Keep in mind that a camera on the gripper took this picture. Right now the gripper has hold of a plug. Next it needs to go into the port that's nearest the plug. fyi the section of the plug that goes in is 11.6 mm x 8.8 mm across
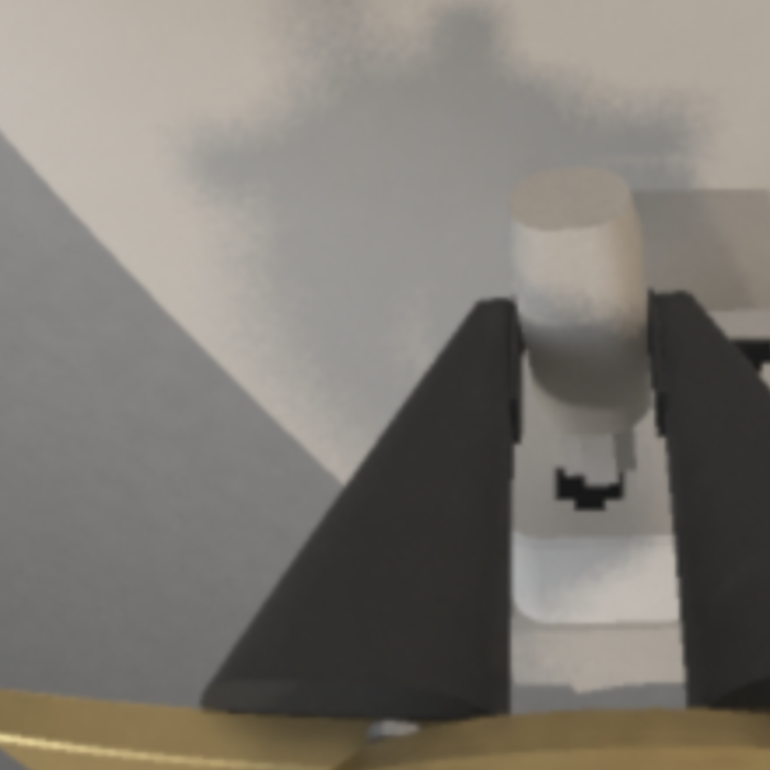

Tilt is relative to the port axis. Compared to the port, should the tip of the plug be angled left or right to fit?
Left.

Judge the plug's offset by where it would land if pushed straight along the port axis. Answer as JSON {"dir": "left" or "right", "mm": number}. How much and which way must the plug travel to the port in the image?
{"dir": "left", "mm": 2.1}

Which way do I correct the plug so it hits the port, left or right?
left
